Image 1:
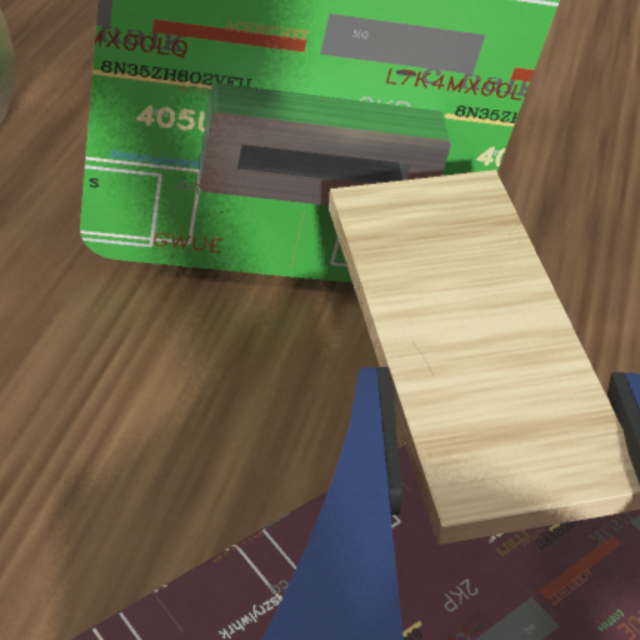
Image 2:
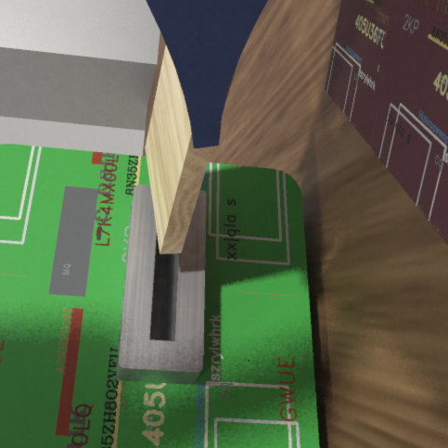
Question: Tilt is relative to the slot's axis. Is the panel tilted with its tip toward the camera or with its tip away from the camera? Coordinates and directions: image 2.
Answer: It's tilted 9.3° with its tip toward the camera.

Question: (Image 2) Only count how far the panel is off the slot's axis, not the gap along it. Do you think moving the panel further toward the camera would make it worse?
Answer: No

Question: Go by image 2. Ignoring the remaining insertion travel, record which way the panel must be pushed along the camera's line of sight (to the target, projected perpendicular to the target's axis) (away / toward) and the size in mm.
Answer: Toward, 14.8 mm

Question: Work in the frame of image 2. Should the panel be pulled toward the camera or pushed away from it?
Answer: pulled

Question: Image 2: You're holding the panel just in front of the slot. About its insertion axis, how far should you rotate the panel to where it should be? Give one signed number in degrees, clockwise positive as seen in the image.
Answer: +9.1°

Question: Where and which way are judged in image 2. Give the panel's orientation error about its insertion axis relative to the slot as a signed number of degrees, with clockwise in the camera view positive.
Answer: -9.1°

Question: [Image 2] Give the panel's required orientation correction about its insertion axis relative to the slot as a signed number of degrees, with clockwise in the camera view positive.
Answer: 9.1°

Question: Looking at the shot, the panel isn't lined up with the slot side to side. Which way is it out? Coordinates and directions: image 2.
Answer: Left

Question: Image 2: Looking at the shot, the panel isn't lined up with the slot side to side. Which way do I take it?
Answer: Right
